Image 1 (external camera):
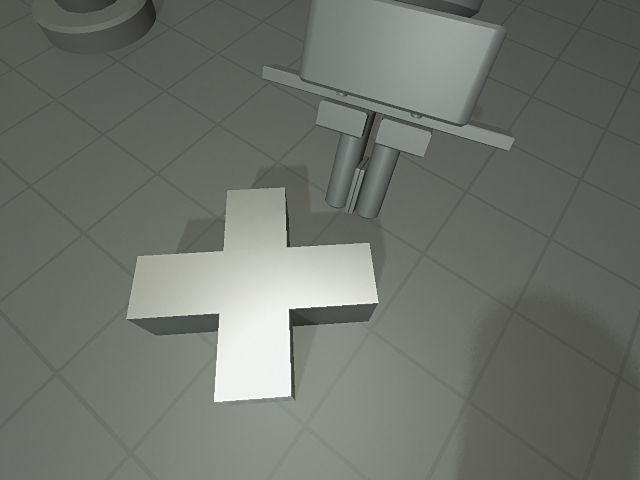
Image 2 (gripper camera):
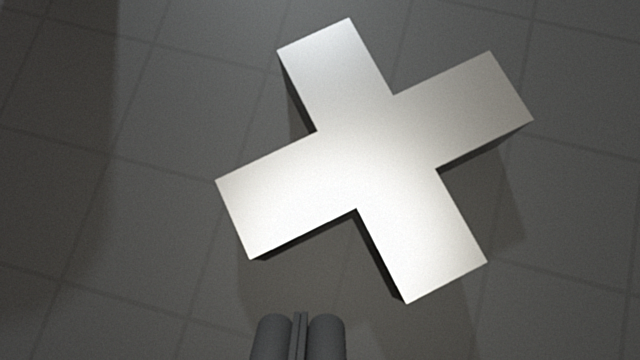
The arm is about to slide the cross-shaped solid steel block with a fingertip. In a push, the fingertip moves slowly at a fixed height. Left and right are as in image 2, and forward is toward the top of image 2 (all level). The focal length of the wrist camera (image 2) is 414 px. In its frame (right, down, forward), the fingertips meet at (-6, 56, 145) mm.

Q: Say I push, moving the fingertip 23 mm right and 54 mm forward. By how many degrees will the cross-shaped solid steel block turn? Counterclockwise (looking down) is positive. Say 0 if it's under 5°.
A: 0

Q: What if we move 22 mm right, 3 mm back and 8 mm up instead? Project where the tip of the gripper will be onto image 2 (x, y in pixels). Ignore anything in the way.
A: (366, 351)

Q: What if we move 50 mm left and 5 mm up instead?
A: (154, 340)
